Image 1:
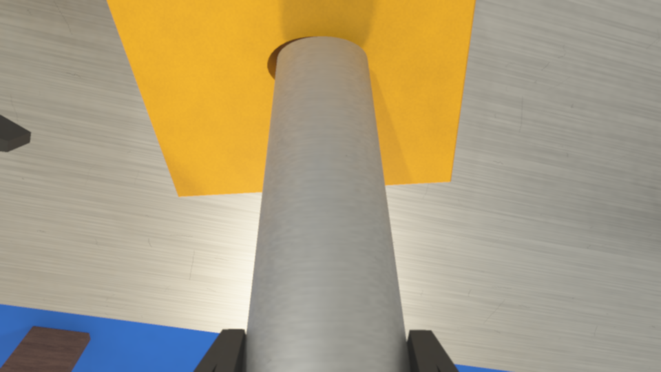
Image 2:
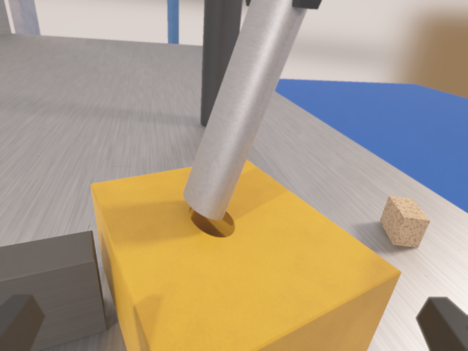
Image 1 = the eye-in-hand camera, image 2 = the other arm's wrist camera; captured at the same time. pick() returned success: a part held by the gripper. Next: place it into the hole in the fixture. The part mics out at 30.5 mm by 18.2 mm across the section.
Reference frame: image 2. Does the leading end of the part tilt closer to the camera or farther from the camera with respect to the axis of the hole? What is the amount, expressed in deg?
9° closer
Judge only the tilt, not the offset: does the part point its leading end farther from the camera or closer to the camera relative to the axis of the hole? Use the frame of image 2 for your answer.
closer
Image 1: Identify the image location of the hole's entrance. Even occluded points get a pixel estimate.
(310, 64)
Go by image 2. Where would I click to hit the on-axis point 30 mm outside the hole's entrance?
(214, 161)
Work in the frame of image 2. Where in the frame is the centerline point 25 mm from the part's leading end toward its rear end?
(221, 155)
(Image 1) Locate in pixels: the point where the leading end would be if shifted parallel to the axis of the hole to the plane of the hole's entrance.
(322, 56)
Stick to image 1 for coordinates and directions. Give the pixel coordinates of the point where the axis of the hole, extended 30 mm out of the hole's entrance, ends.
(306, 93)
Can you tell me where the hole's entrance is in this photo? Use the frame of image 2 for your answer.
(211, 218)
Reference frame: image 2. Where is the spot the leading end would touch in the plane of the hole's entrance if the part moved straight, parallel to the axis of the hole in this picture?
(202, 214)
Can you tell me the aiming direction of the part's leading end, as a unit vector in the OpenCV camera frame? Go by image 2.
[-0.36, 0.89, 0.27]
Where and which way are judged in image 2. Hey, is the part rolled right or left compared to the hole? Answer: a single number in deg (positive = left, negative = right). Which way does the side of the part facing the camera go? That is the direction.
4
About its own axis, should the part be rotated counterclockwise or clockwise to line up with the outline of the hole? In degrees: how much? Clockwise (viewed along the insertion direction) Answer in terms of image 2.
4° counterclockwise
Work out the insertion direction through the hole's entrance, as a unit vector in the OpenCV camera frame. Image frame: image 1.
[0.00, -0.56, 0.83]
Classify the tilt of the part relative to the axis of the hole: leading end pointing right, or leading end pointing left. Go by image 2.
left
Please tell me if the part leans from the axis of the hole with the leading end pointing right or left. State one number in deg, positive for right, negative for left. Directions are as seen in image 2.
-17
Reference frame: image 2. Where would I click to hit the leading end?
(203, 203)
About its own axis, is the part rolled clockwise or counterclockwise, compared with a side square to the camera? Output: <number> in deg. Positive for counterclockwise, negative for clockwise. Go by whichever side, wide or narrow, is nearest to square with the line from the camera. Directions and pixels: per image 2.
31
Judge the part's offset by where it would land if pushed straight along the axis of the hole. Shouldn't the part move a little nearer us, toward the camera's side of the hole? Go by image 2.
Yes
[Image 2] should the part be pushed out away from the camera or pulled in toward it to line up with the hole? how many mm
pulled in toward the camera, 2.9 mm
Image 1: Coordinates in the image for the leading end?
(322, 61)
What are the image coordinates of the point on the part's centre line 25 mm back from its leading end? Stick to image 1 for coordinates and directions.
(323, 111)
